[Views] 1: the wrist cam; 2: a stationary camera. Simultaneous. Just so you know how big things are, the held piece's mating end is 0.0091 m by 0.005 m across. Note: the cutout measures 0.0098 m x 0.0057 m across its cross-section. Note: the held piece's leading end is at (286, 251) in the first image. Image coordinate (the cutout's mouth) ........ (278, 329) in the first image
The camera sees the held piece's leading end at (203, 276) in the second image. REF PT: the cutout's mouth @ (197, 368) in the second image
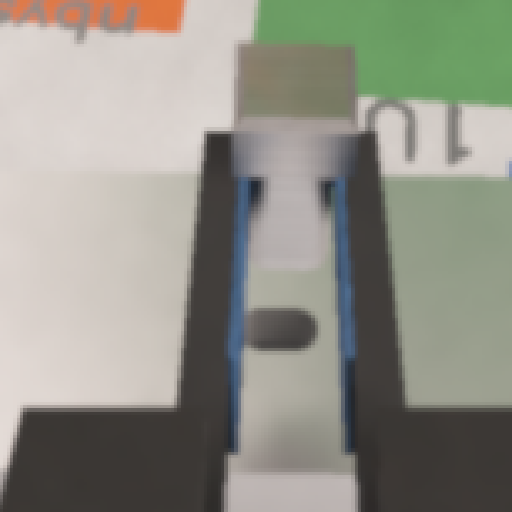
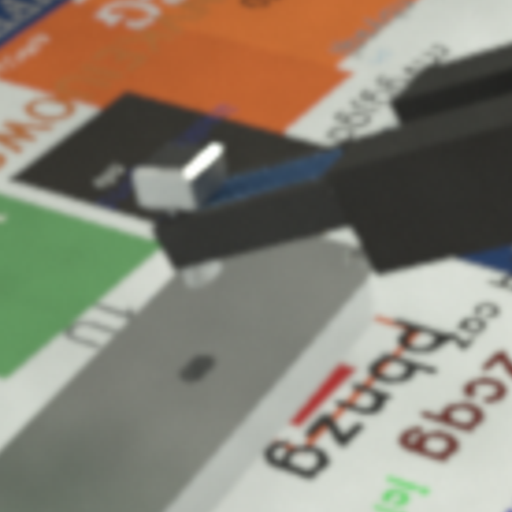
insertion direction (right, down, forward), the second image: [0.03, 0.84, 0.55]
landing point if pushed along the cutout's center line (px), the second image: (214, 368)
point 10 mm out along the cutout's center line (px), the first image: (277, 285)
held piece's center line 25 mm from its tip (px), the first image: (295, 91)
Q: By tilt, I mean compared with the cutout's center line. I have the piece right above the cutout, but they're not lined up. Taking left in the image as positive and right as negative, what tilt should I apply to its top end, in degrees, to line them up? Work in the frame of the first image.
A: 2°
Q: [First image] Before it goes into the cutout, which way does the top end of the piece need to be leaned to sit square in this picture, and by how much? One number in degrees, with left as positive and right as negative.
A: 2°
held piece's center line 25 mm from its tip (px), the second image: (178, 164)
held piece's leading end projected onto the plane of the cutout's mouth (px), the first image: (287, 355)
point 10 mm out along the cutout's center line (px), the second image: (192, 328)
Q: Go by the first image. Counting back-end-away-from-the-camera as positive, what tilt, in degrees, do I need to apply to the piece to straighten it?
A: -8 degrees
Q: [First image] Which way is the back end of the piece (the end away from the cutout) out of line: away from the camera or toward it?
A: Away from the camera
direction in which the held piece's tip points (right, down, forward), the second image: [0.14, 0.88, 0.46]
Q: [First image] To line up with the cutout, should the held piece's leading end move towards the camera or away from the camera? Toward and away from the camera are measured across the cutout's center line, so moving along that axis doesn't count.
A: away
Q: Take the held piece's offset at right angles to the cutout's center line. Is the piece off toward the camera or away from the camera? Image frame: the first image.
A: toward the camera
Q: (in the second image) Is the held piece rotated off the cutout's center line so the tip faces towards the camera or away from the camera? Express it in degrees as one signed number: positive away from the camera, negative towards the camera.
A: -6
